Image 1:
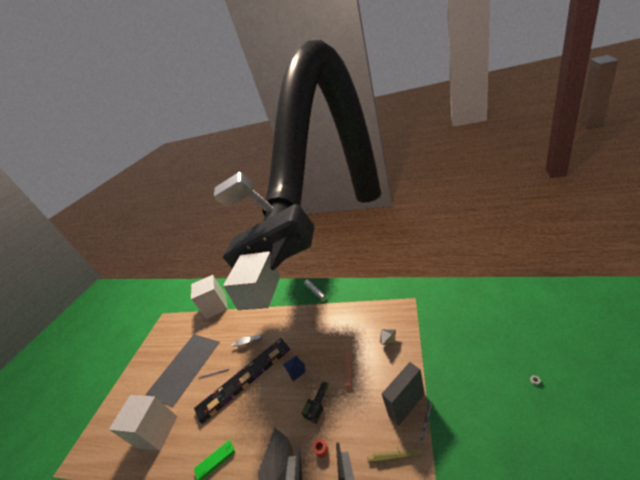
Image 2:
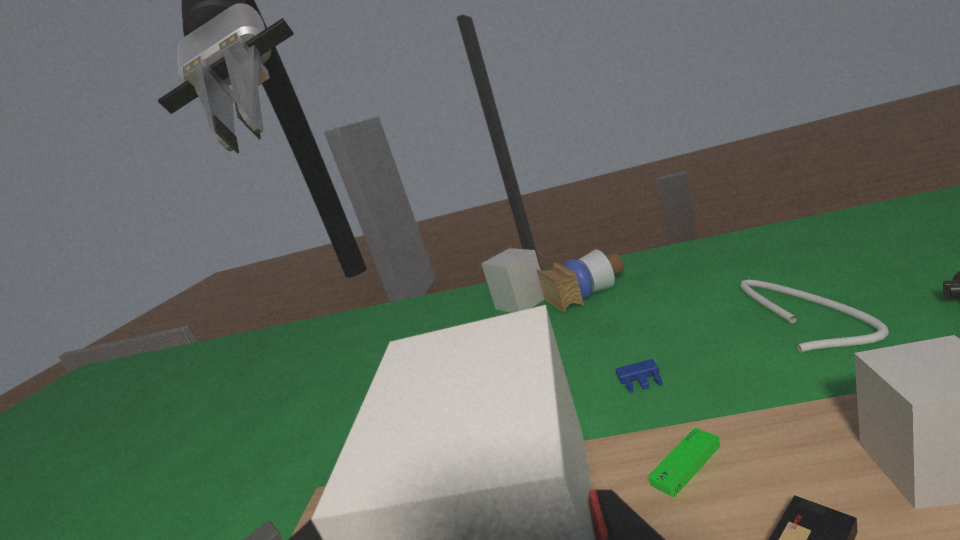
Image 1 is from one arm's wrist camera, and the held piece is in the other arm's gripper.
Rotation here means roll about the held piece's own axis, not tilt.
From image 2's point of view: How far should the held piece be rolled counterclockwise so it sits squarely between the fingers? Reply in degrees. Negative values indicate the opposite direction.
-17
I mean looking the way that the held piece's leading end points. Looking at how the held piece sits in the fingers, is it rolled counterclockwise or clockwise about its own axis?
counterclockwise
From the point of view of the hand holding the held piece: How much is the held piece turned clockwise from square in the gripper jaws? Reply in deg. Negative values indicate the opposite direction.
-17
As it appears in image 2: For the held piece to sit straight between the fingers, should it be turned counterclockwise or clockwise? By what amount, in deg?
17° clockwise
